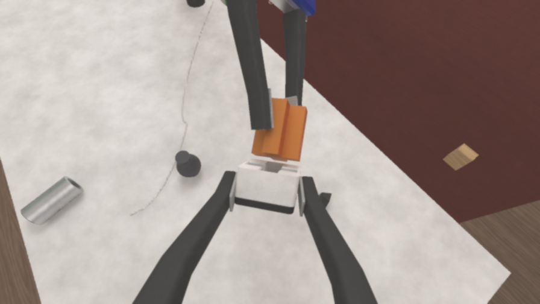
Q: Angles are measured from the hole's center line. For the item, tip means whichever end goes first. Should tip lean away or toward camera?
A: away
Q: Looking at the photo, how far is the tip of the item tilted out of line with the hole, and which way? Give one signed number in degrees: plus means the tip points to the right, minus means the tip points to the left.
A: -2°
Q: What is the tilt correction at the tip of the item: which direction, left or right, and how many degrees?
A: Right, 2°
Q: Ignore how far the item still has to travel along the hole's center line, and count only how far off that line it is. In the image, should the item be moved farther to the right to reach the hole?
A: No
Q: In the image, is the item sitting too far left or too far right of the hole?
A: Right
